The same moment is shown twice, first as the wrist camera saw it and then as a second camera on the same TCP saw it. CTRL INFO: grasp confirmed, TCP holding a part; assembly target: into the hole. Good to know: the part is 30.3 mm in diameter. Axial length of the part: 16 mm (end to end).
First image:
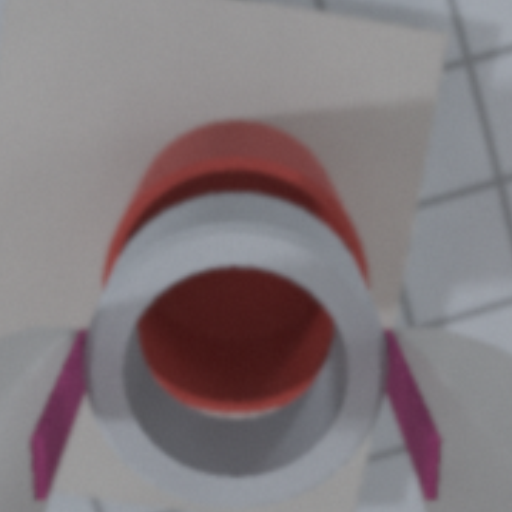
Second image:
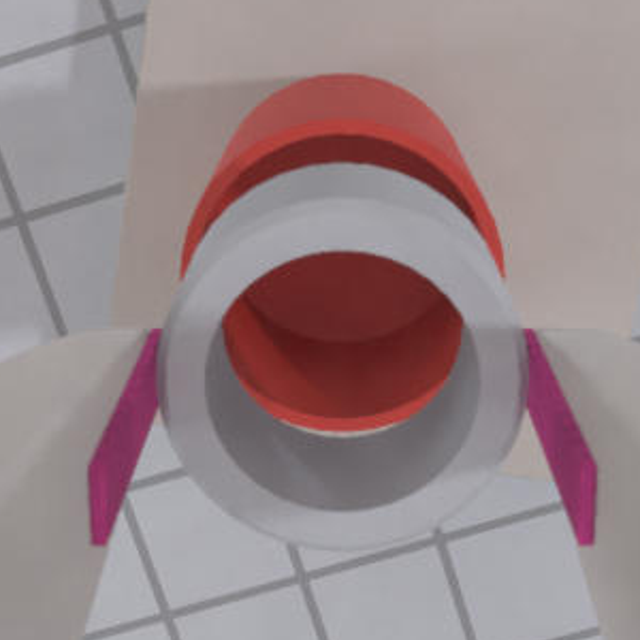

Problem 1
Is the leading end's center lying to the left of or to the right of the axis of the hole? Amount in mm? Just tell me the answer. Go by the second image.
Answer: 0 mm
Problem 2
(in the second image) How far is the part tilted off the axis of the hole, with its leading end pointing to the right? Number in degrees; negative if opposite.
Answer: 0.0
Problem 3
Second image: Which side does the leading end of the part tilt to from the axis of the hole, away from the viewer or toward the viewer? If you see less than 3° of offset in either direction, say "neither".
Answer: neither
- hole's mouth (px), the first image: [235, 289]
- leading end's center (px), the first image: [235, 326]
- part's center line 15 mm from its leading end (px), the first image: [235, 371]
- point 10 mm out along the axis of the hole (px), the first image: [235, 312]
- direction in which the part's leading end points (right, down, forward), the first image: [0.00, -0.22, 0.97]
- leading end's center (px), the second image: [342, 324]
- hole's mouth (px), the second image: [342, 279]
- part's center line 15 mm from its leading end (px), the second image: [342, 379]
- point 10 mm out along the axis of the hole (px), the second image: [342, 307]
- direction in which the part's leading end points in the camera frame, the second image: [0.00, -0.22, 0.97]
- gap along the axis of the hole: 15 mm
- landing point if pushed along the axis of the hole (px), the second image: [342, 280]
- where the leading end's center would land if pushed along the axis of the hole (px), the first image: [235, 289]
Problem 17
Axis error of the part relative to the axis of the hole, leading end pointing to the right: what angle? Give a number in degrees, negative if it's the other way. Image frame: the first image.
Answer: 0.0
